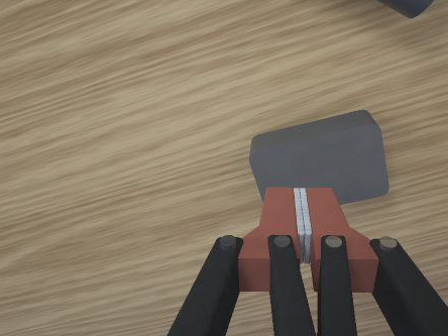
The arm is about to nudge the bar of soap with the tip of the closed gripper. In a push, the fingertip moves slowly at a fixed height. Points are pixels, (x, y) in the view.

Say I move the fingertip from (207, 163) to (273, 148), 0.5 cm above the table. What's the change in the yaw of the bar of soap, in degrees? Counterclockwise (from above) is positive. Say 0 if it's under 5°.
-15
